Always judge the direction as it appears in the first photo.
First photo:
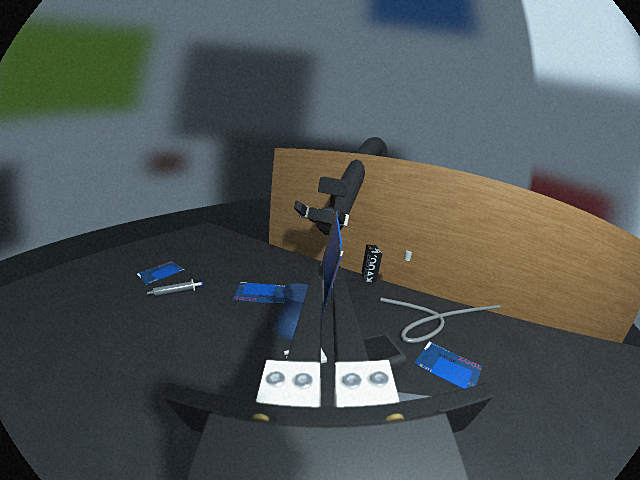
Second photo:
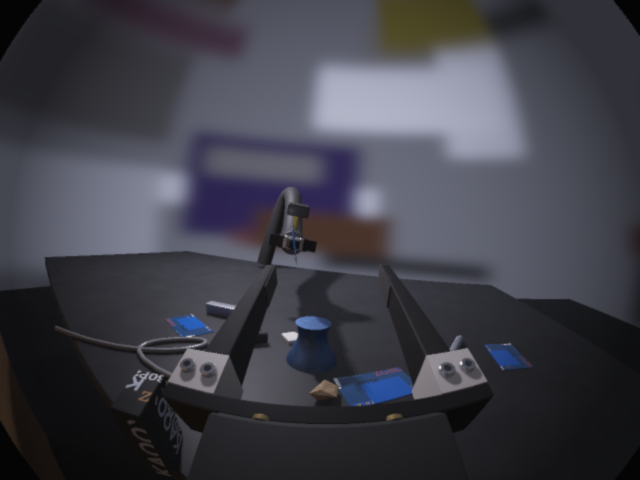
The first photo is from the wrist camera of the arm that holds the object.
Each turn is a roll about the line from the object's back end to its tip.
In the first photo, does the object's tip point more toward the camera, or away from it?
Away
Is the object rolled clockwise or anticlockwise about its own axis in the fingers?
Clockwise
